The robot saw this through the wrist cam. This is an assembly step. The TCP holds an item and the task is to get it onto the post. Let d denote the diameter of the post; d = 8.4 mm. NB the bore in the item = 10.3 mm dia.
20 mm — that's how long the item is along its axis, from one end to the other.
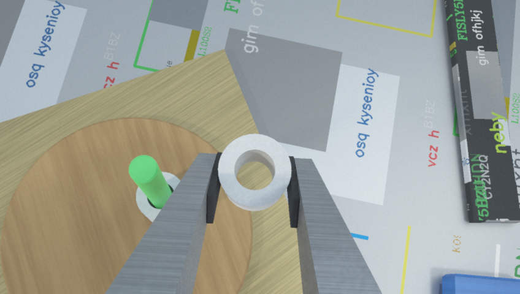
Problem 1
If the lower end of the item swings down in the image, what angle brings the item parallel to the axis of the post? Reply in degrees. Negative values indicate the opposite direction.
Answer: +5.0

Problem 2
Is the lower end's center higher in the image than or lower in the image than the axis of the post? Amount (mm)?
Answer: Lower, 3 mm

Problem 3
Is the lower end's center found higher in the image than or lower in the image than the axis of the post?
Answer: Lower

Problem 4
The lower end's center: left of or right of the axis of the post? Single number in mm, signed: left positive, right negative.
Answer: -32

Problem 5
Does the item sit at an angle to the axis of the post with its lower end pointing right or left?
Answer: Right

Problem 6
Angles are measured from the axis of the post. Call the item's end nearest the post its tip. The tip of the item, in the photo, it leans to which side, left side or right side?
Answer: right
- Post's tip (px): [143, 168]
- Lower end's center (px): [254, 179]
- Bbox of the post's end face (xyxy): [130, 156, 155, 181]
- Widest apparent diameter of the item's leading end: 63 px
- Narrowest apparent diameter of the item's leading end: 63 px
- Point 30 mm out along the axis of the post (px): [124, 139]
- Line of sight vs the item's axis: 6.8°
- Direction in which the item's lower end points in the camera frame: [-0.02, 0.18, 0.98]
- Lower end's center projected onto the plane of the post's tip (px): [253, 180]
